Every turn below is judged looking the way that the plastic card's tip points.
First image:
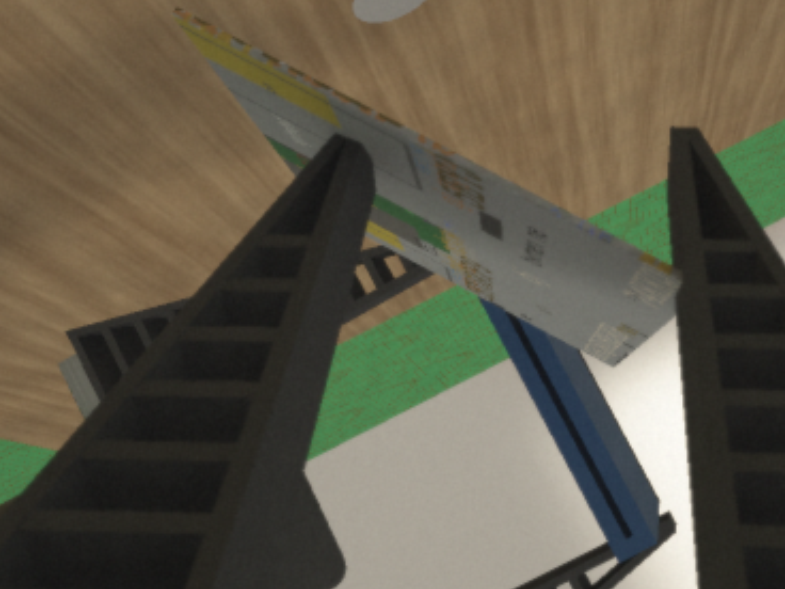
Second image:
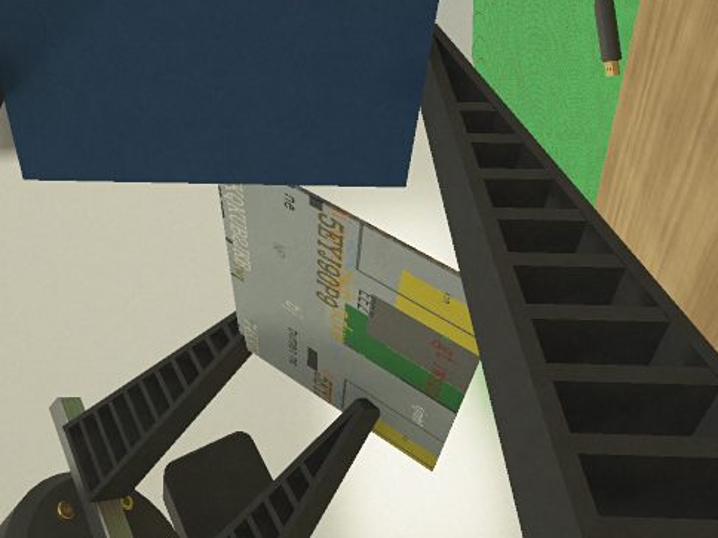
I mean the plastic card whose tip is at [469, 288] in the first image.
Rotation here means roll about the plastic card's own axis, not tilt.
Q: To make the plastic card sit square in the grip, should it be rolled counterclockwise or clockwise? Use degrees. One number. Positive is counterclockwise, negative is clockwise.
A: 27
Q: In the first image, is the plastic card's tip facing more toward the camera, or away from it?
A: away
